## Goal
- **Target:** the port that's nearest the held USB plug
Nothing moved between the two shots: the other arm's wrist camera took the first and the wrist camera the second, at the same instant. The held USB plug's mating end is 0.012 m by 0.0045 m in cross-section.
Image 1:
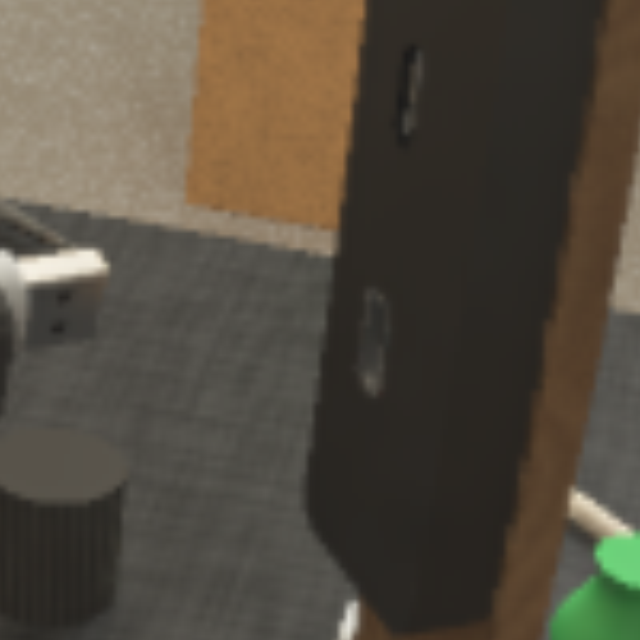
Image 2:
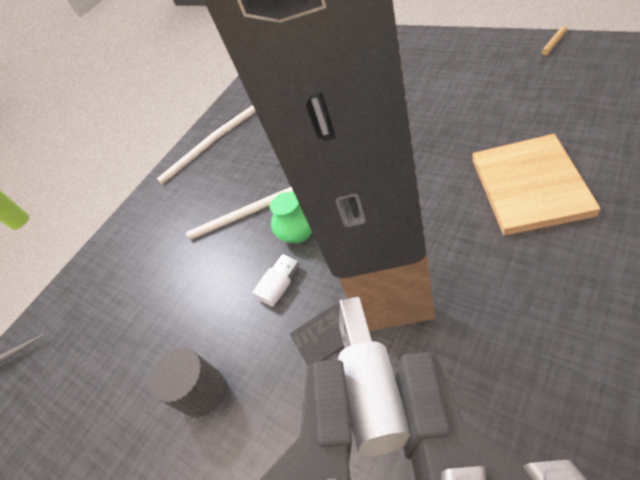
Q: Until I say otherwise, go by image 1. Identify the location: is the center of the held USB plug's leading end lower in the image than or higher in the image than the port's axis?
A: higher

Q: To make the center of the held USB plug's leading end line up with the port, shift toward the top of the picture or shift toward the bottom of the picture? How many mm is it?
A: down, 11 mm

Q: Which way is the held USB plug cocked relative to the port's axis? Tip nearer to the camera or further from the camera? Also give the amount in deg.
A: further, 5°

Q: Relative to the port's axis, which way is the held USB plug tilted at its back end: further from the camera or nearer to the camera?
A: nearer

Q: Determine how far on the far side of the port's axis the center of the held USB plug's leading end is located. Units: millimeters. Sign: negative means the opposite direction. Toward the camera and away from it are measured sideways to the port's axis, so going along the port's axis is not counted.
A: -2

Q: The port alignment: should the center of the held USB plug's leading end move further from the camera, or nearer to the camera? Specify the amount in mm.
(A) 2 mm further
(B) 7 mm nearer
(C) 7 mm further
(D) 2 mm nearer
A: A

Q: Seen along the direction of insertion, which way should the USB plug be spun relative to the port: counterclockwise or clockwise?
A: It should be spun counterclockwise.

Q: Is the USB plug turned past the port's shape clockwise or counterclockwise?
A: clockwise
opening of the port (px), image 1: (373, 342)
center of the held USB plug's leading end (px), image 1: (94, 293)
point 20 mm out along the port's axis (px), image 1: (238, 358)
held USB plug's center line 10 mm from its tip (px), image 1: (23, 305)
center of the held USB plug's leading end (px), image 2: (348, 311)
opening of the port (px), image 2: (350, 211)
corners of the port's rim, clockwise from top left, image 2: (338, 199), (355, 195), (362, 221), (347, 225)
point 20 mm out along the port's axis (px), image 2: (359, 263)
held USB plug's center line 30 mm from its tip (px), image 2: (383, 442)
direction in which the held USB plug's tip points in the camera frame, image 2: [-0.18, -0.76, 0.62]
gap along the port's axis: 40 mm
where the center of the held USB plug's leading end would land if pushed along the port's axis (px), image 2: (332, 192)
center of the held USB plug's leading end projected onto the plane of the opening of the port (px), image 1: (372, 264)
